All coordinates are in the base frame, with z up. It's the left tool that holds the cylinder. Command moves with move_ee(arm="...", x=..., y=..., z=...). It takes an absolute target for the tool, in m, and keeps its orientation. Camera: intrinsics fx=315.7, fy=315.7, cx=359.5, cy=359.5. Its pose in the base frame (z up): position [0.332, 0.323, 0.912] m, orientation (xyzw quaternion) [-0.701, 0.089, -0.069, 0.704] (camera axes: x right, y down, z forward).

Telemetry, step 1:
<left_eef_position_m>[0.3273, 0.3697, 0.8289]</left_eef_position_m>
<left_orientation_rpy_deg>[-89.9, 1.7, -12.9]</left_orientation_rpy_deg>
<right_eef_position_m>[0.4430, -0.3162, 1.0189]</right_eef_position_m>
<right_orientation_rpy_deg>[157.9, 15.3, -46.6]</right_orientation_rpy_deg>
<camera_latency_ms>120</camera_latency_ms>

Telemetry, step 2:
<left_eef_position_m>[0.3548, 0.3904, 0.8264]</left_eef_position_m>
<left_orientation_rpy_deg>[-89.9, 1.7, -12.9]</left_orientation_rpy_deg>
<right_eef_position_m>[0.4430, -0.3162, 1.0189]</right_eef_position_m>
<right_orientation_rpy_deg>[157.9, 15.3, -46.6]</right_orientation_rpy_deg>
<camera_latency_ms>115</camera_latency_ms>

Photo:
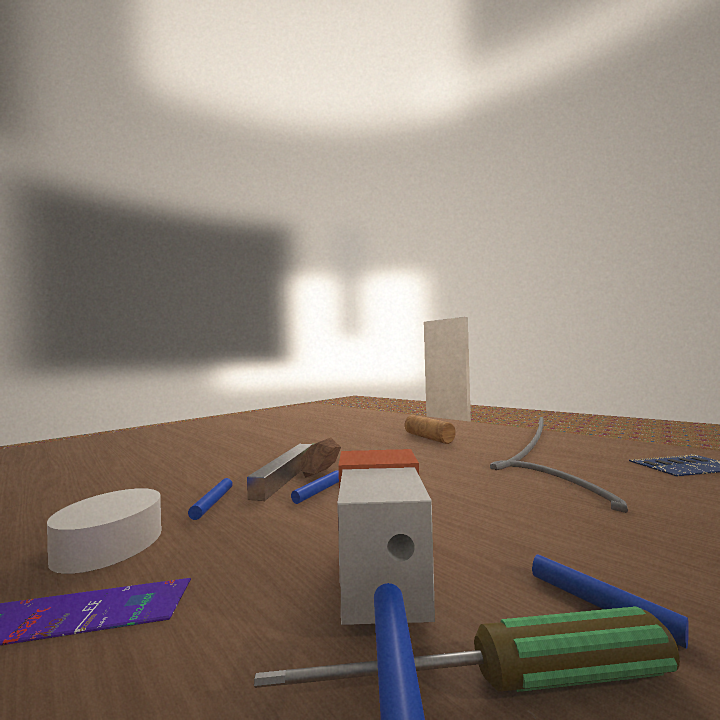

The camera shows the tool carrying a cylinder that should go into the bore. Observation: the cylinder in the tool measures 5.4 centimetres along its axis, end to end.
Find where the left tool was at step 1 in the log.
[0.3273, 0.3697, 0.8289]
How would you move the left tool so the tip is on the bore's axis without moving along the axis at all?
move_ee(arm="left", x=0.3609, y=0.3890, z=0.8378)
